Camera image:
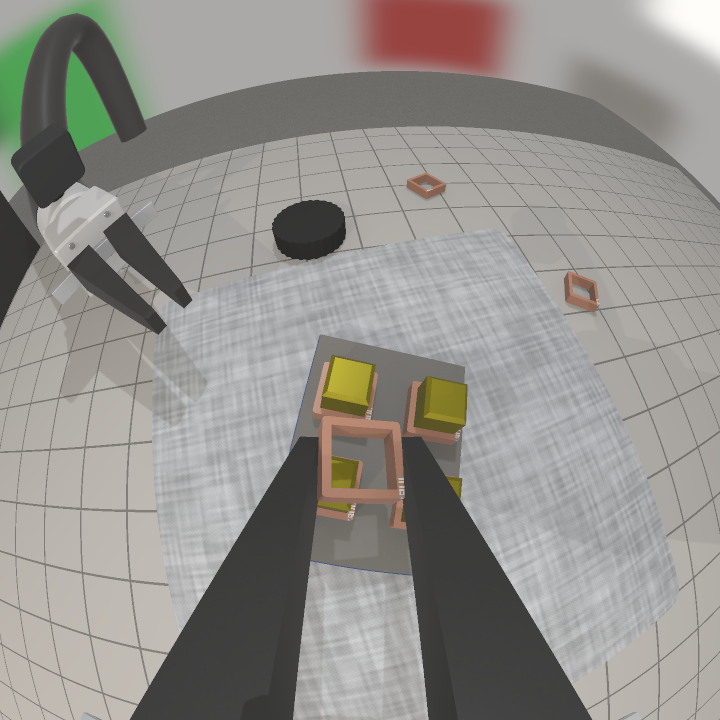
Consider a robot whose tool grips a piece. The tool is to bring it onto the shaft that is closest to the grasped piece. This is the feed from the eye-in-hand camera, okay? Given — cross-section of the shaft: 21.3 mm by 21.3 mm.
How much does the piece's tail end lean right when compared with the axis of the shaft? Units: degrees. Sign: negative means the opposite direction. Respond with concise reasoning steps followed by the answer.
Leading end at (356, 465)
10 mm back along its center line: (364, 456)
If it were straight, that would be at (360, 460)
The difference has a component of 4.2 px right
At about 3.03 px/mm, that's 4.2 / 3.03 = 1.4 mm
Its tail end leans asin(1.4 / 10) = 8° that way, so its leading end points left
Final answer: 8
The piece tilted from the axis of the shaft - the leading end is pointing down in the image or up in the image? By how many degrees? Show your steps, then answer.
Leading end at (356, 465)
10 mm back along its center line: (364, 456)
If it were straight, that would be at (360, 460)
The difference has a component of 4.1 px up in the image
At about 2.96 px/mm, that's 4.1 / 2.96 = 1.4 mm
Its tail end leans asin(1.4 / 10) = 8° that way, so its leading end points down in the image
Final answer: 8° down
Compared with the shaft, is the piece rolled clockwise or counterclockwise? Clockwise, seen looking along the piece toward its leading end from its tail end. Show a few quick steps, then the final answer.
Across its leading end, its midline runs from (317, 462) to (393, 466)
Matched to the shaft, that would run from (318, 456) to (393, 473)
So it's rolled about 10° counterclockwise
Final answer: Counterclockwise
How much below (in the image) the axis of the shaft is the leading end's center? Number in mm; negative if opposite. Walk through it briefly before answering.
Leading end at (356, 465), shaft at (329, 480)
Gap along the axis ≈ 18.4 mm
Pushed straight on, it lands at (350, 472)
Its miss has a component of 8.2 px up in the image
Scale that way ≈ 2.41 px/mm
Offset = 8.2 / 2.41 = 3.4 mm
Final answer: -3.4
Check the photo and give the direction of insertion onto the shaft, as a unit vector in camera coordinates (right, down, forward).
[-0.14, 0.46, 0.88]
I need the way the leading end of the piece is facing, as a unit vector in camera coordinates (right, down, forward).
[-0.27, 0.57, 0.78]
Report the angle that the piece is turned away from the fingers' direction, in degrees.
58
